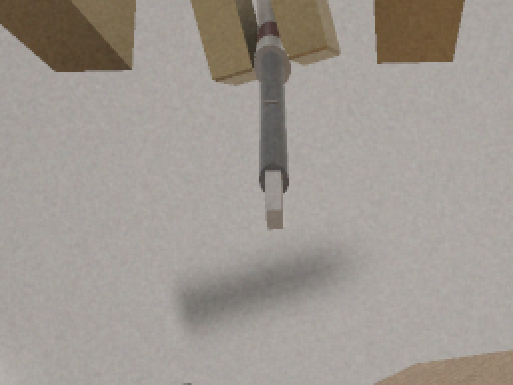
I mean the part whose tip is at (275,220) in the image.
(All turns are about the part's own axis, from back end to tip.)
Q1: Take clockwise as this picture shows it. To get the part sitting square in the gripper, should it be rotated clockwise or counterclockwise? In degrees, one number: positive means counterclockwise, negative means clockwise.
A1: 21
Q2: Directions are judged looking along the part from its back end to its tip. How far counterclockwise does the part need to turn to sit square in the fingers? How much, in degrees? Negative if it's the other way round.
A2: -21
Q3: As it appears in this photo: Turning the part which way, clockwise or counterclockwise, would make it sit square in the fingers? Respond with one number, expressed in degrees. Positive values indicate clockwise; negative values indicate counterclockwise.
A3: -21
